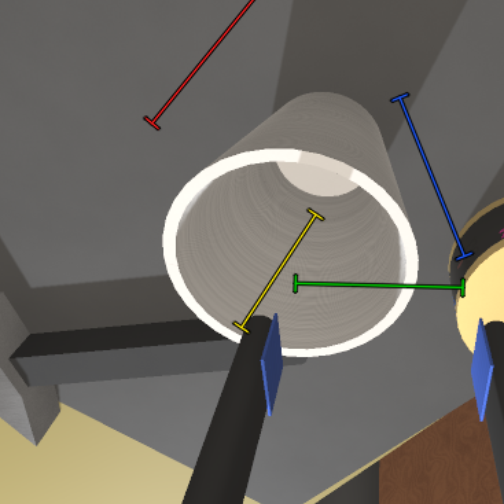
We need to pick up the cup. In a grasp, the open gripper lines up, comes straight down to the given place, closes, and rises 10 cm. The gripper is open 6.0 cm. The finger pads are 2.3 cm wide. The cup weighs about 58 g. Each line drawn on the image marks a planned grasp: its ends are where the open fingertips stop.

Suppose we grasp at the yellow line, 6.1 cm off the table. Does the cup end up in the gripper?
Yes
